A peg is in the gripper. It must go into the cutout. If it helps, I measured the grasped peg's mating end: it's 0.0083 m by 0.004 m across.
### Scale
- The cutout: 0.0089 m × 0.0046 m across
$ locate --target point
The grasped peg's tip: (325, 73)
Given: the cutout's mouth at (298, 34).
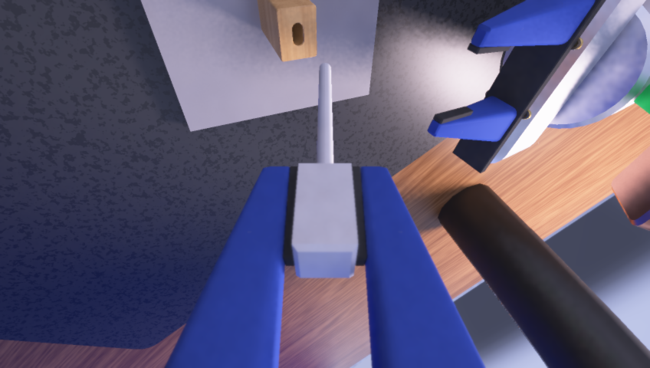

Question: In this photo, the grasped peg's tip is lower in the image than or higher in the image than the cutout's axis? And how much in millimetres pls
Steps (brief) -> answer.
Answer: Tip at (325, 73), cutout at (298, 34)
Gap along the axis ≈ 30.3 mm
Pushed straight in, it lands at (298, 41)
Its miss has a component of 6.5 px toward the bottom of the picture
Scale that way ≈ 2.52 px/mm
Offset = 6.5 / 2.52 = 2.6 mm
Answer: 2.6 mm lower

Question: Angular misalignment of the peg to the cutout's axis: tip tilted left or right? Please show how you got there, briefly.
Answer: Tip at (325, 73)
50 mm back along its center line: (325, 174)
If it were straight, that would be at (397, 163)
The difference has a component of 68.6 px left
At about 3.86 px/mm, that's 68.6 / 3.86 = 17.8 mm
Its rear end leans asin(17.8 / 50) = 21° that way, so its tip points right
Answer: Right
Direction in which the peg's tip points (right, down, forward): [0.00, -0.73, 0.69]
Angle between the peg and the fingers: 9°
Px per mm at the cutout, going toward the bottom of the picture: 2.6
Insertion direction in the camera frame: [-0.36, -0.67, 0.65]
